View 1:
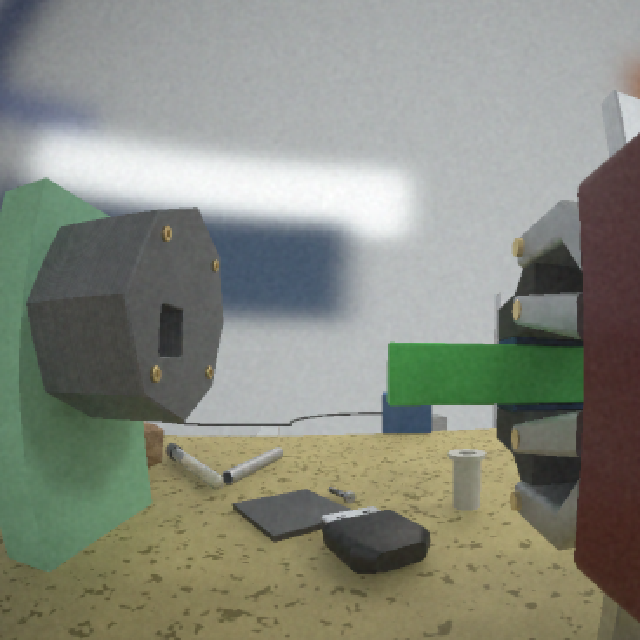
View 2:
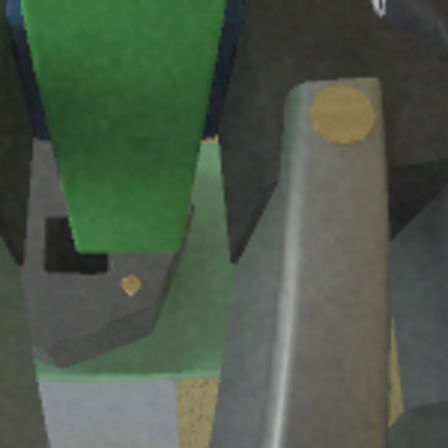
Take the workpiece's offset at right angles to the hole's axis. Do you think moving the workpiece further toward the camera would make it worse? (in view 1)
Yes
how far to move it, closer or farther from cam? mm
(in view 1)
farther, 15.0 mm
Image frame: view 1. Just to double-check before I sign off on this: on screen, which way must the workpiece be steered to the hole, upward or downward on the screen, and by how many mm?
Upward, 11.2 mm
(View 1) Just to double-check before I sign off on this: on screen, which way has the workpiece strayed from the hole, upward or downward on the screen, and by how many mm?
Downward, 11.2 mm
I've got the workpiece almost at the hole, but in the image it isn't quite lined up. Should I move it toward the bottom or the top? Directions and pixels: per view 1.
top
